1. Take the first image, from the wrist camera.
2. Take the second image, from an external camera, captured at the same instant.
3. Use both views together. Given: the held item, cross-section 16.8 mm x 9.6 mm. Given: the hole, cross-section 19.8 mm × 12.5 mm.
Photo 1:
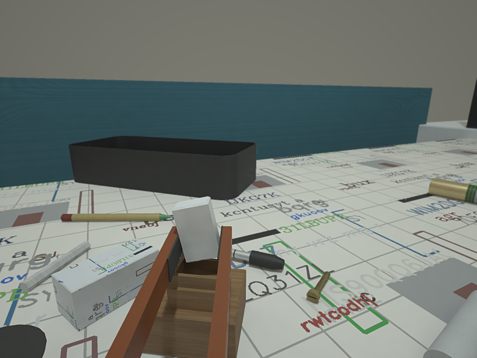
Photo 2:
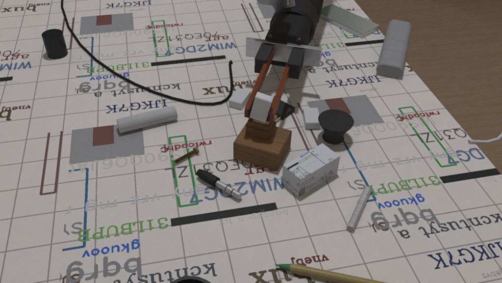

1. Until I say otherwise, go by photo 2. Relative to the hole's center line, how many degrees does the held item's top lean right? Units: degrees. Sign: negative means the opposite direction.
11.0
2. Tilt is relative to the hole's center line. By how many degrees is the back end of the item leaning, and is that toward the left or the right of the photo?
11.0°, toward the right.
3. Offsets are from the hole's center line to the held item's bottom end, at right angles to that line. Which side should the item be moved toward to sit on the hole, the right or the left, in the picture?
right
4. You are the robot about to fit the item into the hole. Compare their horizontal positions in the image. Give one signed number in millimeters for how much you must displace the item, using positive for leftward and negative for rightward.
-3.1 mm
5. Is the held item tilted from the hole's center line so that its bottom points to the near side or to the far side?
Far side
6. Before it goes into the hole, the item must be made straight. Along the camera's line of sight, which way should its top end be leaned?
Away from the camera
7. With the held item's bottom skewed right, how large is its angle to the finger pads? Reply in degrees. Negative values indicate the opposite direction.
-11.4
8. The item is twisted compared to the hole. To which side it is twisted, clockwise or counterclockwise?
Counterclockwise
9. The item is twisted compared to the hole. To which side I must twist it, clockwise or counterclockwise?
Clockwise
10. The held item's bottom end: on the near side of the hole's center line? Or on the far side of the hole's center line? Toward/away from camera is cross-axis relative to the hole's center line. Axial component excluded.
Near side
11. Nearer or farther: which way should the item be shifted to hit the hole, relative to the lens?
Farther
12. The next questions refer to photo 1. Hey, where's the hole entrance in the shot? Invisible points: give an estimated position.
(199, 267)
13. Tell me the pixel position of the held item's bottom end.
(205, 255)
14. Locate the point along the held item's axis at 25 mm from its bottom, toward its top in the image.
(192, 208)
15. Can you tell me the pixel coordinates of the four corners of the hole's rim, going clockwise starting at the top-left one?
(183, 258), (222, 261), (216, 276), (175, 272)
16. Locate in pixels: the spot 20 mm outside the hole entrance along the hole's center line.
(197, 229)
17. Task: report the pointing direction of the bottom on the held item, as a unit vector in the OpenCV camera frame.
[0.20, 0.95, 0.26]
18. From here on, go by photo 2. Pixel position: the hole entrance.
(261, 119)
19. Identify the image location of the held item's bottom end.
(258, 117)
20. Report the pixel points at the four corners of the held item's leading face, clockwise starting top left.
(252, 113), (266, 117), (264, 122), (250, 117)
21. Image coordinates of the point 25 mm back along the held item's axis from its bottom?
(263, 99)
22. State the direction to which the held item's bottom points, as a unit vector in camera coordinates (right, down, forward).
[-0.21, 0.70, 0.68]
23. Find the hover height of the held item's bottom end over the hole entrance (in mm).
4.1 mm
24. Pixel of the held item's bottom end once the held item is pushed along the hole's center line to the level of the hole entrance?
(258, 121)
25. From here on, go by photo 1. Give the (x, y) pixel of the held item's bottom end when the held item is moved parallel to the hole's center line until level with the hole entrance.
(205, 262)
